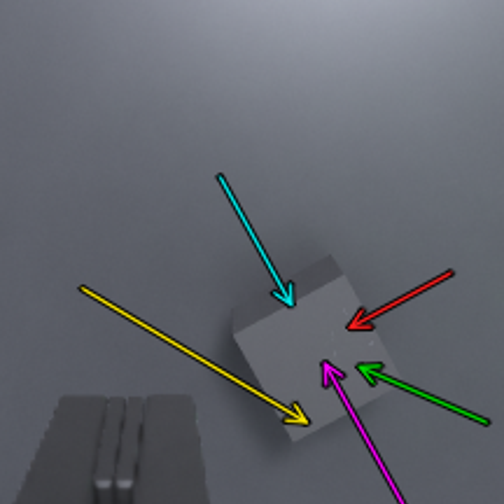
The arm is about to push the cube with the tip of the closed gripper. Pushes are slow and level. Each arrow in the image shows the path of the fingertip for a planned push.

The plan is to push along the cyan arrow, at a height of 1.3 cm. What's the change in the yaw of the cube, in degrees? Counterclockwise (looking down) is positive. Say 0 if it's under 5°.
0
